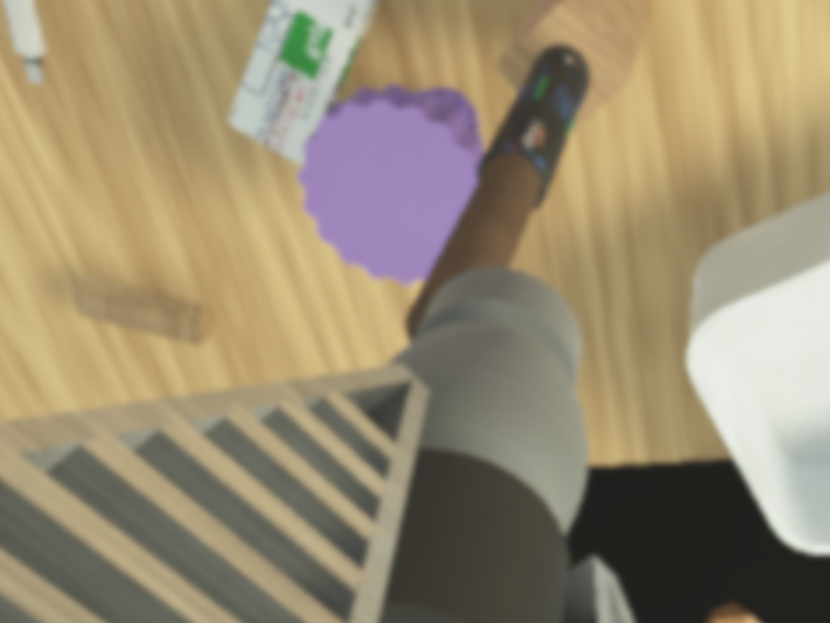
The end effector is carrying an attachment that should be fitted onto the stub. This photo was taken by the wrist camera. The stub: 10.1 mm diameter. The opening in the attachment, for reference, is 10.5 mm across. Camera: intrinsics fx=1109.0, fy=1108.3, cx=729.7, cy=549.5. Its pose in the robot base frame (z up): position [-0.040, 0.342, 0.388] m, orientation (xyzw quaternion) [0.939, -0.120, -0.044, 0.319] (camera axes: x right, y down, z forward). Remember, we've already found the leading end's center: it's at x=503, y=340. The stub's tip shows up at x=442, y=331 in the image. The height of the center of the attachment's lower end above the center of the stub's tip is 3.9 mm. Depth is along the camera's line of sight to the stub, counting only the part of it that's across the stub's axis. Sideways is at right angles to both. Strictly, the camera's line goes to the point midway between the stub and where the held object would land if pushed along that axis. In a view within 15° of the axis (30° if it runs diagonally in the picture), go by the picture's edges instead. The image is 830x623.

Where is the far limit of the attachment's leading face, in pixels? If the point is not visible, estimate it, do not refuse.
x=476, y=402

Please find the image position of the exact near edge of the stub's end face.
x=454, y=300

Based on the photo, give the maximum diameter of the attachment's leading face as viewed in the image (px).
160

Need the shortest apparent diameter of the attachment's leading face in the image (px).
139

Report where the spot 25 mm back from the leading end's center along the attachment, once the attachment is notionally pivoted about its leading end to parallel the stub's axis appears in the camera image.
x=466, y=440

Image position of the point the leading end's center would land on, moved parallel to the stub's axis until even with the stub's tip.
x=508, y=326

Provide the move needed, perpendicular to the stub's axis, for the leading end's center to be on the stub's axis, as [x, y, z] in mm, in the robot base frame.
[-8.8, 1.6, 0.0]

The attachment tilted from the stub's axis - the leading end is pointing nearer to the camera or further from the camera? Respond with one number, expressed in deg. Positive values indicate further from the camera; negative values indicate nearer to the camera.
3

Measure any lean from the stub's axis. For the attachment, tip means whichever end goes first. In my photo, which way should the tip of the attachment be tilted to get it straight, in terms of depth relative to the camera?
Toward the camera

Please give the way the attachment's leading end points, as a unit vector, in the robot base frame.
[-0.06, -0.02, -1.00]

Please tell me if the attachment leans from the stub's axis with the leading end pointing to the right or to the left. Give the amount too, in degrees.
2° left

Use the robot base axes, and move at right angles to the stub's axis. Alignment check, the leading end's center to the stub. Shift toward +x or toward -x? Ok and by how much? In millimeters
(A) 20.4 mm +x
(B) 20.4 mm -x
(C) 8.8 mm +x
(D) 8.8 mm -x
D

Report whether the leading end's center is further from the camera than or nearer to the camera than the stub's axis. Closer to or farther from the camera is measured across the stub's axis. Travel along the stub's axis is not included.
Nearer

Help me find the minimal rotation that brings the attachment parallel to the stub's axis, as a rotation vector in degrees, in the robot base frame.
[1, -3, 0]

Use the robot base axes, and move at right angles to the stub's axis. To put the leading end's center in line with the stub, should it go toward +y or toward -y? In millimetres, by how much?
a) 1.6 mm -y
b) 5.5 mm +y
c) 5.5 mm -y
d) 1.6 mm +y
d

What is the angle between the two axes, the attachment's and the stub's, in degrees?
3
